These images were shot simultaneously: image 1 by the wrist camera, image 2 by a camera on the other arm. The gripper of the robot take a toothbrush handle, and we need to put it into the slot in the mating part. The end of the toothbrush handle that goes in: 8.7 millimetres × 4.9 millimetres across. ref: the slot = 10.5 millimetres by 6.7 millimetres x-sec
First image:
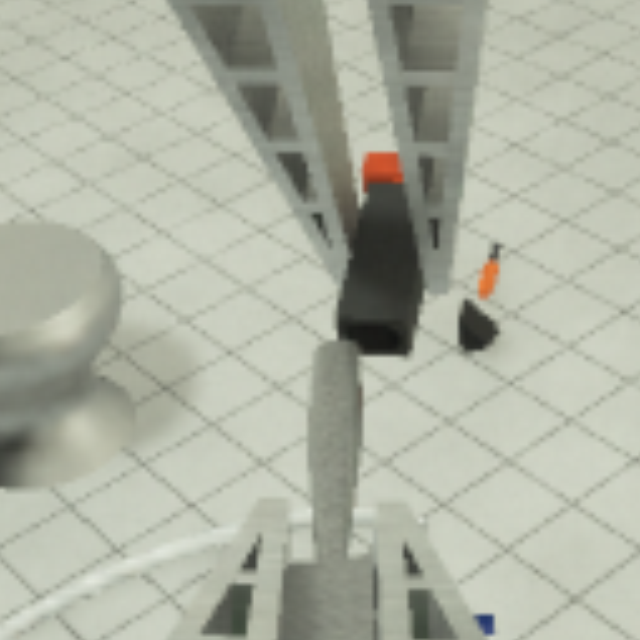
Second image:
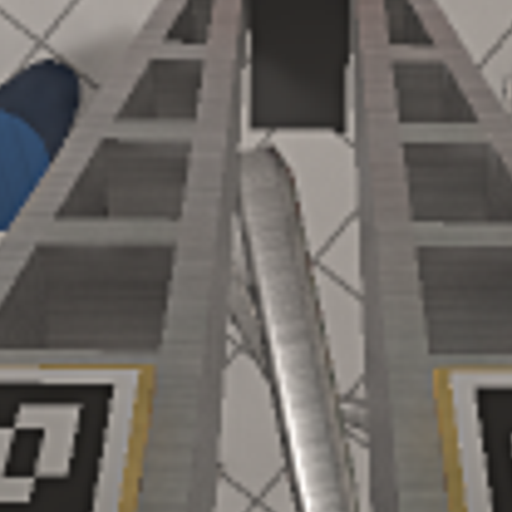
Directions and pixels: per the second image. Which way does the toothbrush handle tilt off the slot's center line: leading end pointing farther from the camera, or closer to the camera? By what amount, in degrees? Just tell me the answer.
29 degrees farther
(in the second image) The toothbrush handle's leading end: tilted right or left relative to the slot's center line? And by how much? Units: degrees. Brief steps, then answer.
Leading end at x=255, y=148
30 mm back along its center line: x=300, y=373
If it were straight, that would be at x=255, y=339
The difference has a component of 45.5 px right
At about 7.27 px/mm, that's 45.5 / 7.27 = 6.3 mm
Its tail end leans asin(6.3 / 30) = 12° that way, so its leading end points left
=> 12 degrees left
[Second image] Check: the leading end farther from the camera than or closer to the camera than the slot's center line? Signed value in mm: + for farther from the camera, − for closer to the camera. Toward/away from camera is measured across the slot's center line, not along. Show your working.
The second image: leading end at x=255, y=148, slot at x=297, y=116
The first image: leading end at x=336, y=347, slot at x=372, y=337
Let g be the gap along the axis, d the offset away from the second image's camera, and s the offset to the right in the second image
s ≈ -5.7 mm
In the second image it looks 4.5 mm out along the axis: 0.9 g - 0.43 d - 0.01 s = 4.5
In the first image it looks 3.1 mm out along the axis: 0.75 g + 0.64 d - 0.16 s = 3.1
Solving: g = 4.2 mm, d = -1.5 mm
=> -1.5
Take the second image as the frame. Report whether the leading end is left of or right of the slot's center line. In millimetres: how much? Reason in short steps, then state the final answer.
Leading end at x=255, y=148, slot at x=297, y=116
Gap along the axis ≈ 4.2 mm
Pushed straight in, it lands at x=255, y=120
Its miss has a component of 41.7 px left
Scale that way ≈ 7.34 px/mm
Offset = 41.7 / 7.34 = 5.7 mm
=> 5.7 mm left
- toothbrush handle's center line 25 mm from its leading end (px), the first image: x=335, y=397
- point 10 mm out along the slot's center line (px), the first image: x=363, y=379
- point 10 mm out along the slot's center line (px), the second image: x=296, y=182
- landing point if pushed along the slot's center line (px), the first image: x=341, y=330
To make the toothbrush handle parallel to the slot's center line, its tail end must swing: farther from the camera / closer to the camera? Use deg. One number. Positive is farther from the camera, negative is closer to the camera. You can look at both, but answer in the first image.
31
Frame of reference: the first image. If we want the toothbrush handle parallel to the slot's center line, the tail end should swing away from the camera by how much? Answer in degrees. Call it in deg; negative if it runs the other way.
31
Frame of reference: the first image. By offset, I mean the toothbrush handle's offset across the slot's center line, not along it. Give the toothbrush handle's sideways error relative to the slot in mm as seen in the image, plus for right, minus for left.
-5.9 mm
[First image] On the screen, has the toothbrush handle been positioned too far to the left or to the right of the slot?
It has been positioned too far to the left.
